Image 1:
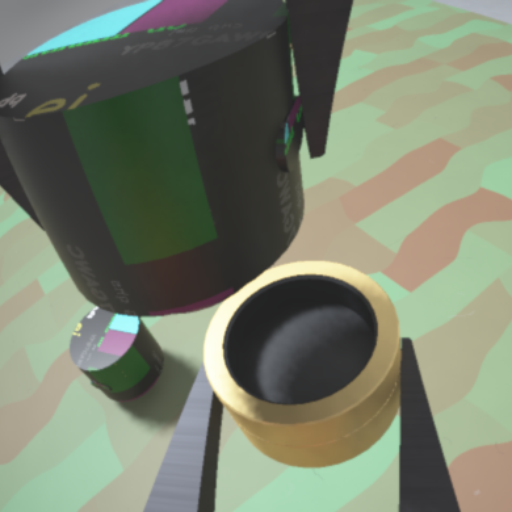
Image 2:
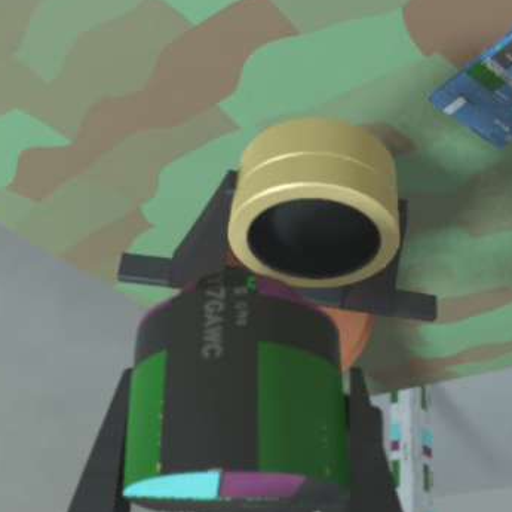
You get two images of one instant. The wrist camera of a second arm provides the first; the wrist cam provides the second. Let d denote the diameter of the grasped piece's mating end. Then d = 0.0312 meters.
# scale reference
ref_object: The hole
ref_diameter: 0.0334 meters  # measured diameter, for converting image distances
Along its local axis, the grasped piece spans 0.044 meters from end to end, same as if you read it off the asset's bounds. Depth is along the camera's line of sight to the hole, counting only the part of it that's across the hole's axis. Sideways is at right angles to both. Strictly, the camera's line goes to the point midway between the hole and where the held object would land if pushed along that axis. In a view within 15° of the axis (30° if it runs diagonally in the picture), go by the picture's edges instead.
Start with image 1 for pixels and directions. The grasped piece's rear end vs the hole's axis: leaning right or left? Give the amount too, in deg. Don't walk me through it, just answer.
Right, 4°
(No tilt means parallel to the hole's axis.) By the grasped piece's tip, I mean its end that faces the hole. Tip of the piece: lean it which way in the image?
Right
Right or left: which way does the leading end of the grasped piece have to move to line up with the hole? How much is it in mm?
Right, 14.0 mm
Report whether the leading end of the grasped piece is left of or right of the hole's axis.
Left
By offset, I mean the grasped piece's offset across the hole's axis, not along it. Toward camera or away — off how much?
9.9 mm away from the camera.
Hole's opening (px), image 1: (298, 333)
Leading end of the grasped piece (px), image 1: (194, 254)
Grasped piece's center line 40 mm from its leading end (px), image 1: (138, 61)
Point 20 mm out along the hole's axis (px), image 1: (278, 270)
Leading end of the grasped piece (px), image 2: (239, 307)
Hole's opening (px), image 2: (313, 242)
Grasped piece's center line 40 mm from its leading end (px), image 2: (237, 480)
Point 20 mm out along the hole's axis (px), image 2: (310, 309)
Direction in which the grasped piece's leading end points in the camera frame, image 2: [-0.08, -0.90, 0.43]
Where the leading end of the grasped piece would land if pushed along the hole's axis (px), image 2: (248, 228)
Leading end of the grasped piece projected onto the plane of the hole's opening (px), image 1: (227, 326)
